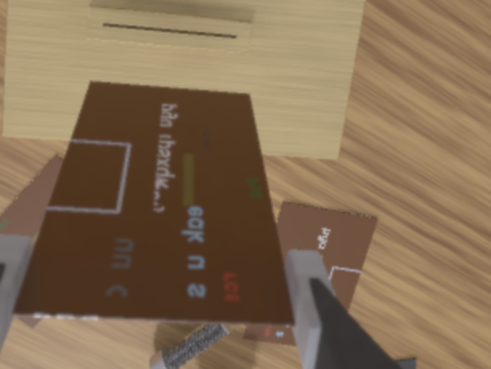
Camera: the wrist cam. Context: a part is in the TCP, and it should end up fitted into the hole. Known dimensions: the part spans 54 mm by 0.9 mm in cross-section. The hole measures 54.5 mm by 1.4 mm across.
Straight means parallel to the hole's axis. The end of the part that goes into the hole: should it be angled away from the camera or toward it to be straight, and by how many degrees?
Away from the camera, 10°
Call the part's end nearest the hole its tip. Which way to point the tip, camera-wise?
Away from the camera.
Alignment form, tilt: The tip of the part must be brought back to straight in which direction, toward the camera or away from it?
The tip must be brought back 10° away from the camera.
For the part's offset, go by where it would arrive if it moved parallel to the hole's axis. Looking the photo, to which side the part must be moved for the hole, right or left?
Left
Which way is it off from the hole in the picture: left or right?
Right
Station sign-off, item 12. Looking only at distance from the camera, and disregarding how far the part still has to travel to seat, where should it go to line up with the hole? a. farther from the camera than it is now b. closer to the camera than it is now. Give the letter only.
b
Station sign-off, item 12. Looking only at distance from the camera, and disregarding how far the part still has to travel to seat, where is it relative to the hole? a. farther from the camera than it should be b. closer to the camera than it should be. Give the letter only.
a
